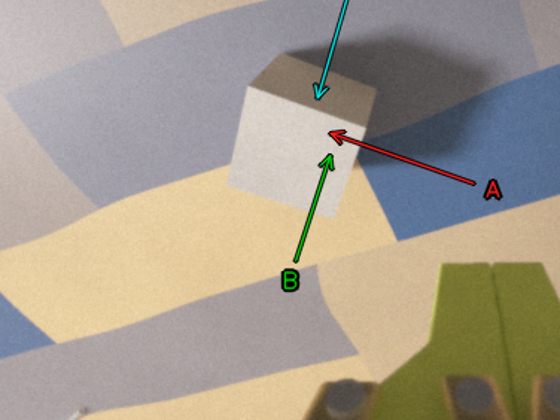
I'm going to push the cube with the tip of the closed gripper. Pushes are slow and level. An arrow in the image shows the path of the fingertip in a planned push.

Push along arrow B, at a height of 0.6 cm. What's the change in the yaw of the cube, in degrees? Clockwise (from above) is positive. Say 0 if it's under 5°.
-22
